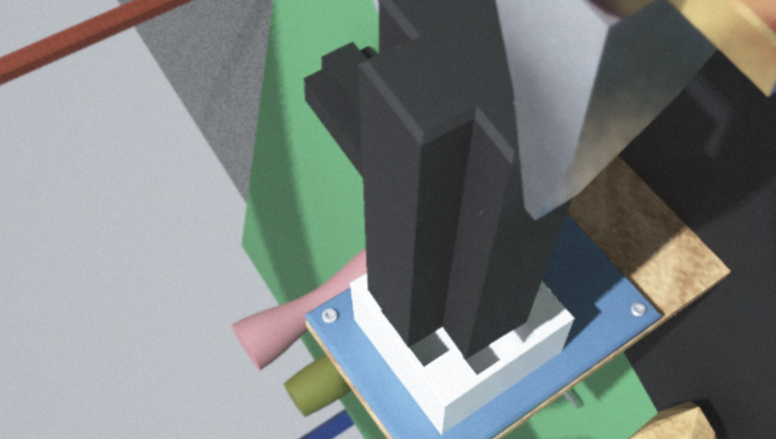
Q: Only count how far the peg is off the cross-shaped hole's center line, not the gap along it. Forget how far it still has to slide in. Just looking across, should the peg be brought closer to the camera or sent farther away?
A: farther away
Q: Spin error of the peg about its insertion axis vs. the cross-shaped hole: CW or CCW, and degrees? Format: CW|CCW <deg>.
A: CW 2
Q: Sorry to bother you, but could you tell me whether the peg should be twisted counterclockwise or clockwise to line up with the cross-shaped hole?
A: Counterclockwise
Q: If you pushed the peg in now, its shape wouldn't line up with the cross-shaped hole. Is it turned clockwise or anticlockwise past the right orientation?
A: It's turned clockwise past it.
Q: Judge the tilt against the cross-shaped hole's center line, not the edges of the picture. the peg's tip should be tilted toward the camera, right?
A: yes
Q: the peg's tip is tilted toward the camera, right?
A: no
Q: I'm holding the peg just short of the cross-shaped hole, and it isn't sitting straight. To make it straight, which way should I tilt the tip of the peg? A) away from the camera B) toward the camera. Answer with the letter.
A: B
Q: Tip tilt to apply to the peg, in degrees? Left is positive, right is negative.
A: -2°
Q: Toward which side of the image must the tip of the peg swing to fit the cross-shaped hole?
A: Right
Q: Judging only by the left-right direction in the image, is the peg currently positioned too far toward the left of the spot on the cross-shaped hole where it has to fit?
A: Yes
